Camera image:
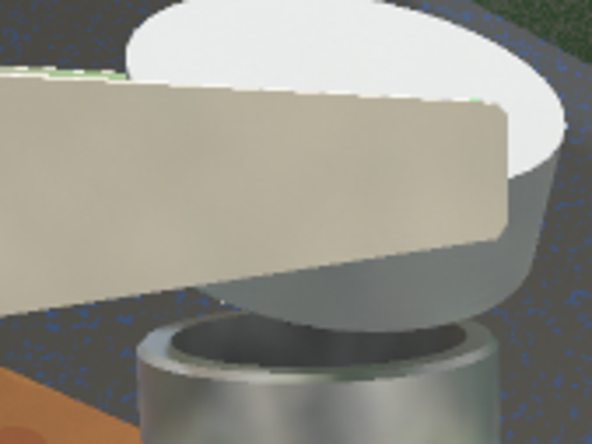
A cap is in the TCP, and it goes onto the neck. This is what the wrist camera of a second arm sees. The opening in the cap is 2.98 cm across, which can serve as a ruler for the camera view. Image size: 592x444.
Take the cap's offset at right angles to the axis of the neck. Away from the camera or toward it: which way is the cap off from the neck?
away
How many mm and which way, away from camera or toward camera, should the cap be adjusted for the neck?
3.0 mm toward the camera.
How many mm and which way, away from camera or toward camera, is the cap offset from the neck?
3.0 mm away from the camera.
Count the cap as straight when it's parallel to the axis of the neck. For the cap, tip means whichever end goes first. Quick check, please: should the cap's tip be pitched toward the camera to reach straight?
Yes
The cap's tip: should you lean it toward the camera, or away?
toward
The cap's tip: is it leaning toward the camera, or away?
away
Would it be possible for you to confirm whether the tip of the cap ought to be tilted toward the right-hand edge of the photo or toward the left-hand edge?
It ought to be tilted toward the right-hand edge.
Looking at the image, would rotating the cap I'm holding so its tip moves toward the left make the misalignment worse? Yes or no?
Yes
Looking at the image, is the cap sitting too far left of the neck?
No
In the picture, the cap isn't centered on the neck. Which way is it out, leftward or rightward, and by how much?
Rightward, 1.2 mm
